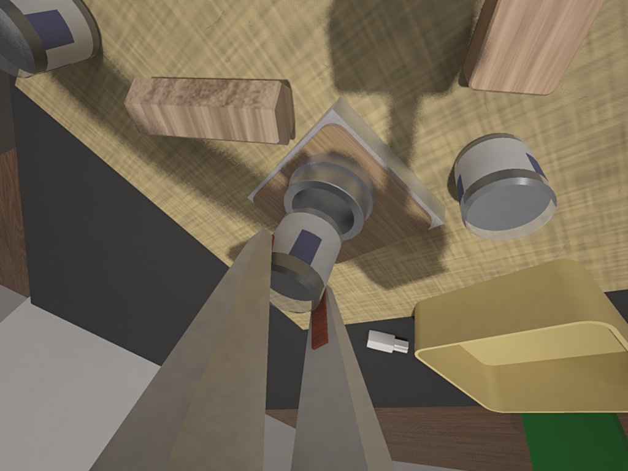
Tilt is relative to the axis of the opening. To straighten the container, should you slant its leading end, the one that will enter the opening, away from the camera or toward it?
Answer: toward
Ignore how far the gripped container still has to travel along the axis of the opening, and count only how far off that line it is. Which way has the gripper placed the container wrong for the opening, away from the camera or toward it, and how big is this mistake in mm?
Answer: Away from the camera, 1 mm.
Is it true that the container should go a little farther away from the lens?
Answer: No
